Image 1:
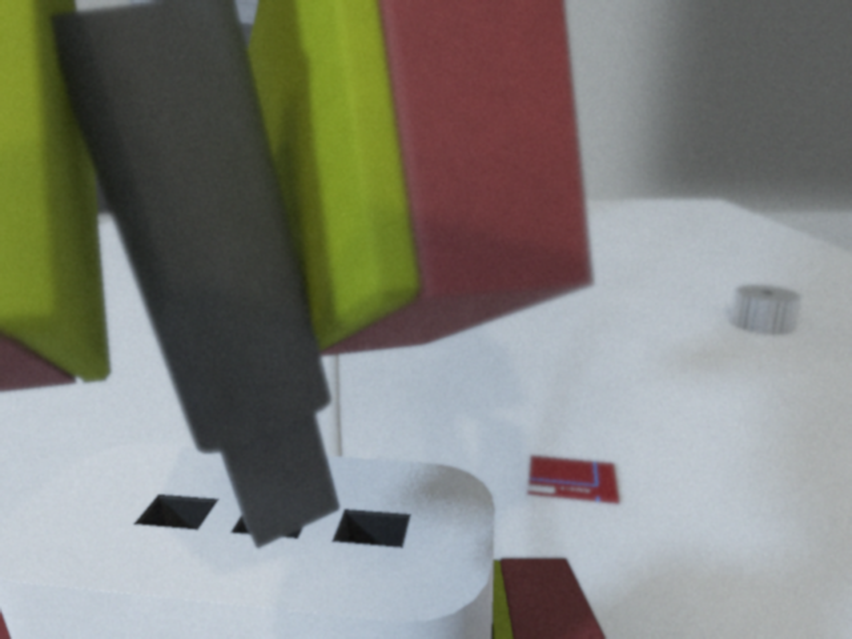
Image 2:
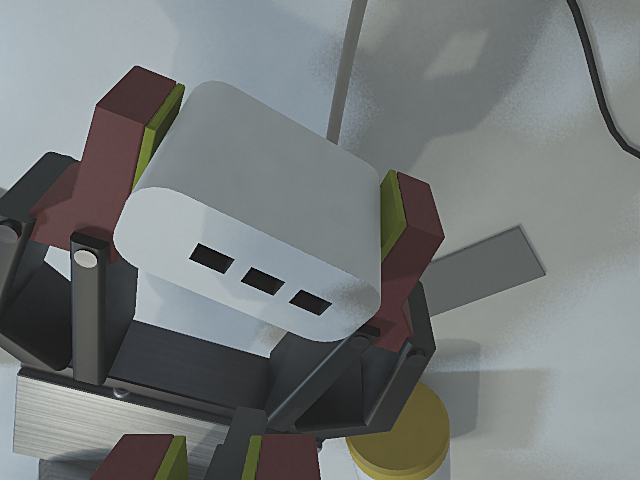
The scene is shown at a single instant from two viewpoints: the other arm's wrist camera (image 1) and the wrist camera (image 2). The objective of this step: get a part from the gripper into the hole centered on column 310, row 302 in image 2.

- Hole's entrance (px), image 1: (372, 527)
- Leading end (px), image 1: (291, 514)
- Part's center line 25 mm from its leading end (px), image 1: (161, 83)
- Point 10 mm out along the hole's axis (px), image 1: (366, 436)
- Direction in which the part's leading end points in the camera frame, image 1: [0.14, 0.90, 0.42]
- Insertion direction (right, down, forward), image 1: [0.02, 0.92, 0.38]
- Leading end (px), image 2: (253, 412)
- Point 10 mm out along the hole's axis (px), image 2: (304, 350)
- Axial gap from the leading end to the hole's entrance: 14.9 mm
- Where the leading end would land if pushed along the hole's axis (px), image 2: (266, 342)
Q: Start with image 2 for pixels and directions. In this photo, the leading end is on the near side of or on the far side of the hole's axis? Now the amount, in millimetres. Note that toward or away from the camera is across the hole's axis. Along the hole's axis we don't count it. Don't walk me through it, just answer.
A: Far side, 15.0 mm
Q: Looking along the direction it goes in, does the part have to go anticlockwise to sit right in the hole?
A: No
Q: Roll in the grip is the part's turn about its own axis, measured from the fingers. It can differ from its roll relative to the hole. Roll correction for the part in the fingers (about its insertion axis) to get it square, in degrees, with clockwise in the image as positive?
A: 6°
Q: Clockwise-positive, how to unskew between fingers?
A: +6°
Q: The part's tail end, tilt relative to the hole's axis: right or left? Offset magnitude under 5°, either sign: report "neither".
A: Left
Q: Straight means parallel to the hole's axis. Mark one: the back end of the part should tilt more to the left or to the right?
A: right
